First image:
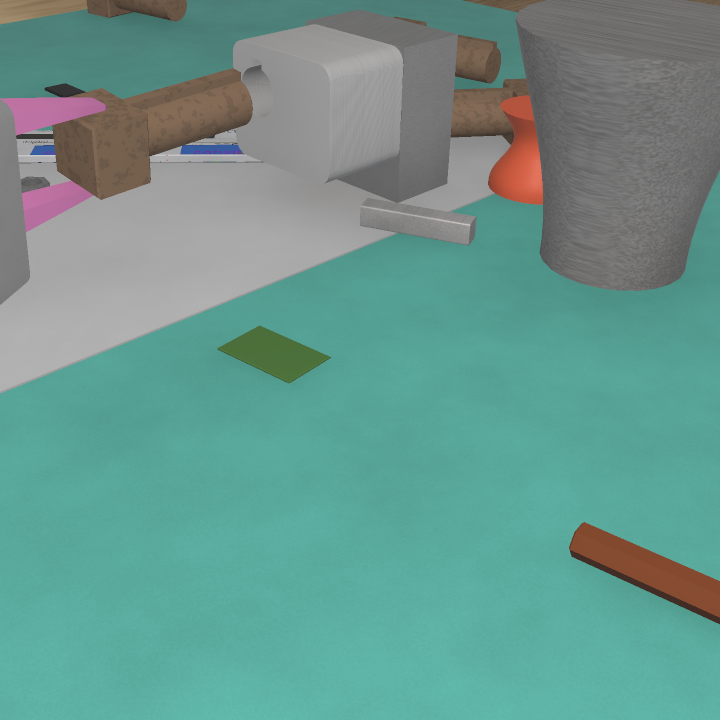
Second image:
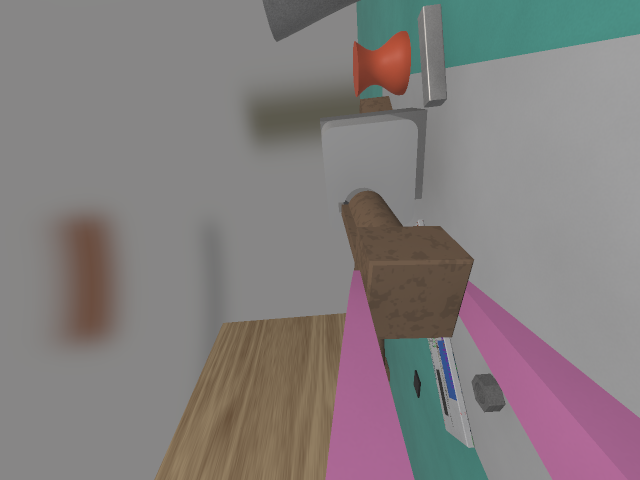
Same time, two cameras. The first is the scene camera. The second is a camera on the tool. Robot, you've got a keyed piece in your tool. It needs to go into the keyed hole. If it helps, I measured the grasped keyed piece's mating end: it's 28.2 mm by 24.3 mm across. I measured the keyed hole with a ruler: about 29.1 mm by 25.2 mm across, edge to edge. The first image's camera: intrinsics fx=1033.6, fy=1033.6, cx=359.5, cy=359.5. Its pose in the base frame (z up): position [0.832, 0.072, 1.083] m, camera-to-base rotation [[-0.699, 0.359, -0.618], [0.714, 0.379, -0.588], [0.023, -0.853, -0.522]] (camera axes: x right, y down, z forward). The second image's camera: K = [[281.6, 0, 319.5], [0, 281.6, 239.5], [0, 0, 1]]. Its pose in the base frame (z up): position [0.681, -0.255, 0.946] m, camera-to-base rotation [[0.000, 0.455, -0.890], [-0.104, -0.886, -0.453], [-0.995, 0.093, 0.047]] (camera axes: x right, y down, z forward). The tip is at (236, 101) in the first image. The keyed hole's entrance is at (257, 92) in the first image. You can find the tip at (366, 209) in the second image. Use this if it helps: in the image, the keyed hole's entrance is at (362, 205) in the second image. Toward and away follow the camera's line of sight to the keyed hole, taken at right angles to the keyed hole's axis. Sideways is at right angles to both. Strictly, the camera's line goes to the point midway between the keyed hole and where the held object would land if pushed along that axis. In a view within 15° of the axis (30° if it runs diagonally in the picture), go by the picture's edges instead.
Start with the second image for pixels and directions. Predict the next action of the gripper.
Turn the keyed piece 6° anticlockwise, as seen from its tail end. Shift the keyed piece 2 mm to the left and 3 mm away from the viewer. Then guide it straight in.

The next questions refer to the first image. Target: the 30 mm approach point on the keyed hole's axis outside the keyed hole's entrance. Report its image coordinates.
(210, 104)

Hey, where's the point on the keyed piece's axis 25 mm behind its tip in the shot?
(196, 113)

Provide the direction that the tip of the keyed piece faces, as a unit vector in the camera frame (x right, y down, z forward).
[0.70, -0.39, 0.60]

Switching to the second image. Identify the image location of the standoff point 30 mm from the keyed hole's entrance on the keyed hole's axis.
(368, 222)

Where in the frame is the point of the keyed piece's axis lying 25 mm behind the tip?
(374, 224)

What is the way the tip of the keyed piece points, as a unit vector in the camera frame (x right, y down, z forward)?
[-0.03, -0.45, 0.89]

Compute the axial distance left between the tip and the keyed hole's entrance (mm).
16 mm

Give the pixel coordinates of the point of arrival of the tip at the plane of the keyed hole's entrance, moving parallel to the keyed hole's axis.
(362, 200)

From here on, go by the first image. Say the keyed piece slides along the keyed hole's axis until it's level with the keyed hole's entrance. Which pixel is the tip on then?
(261, 94)
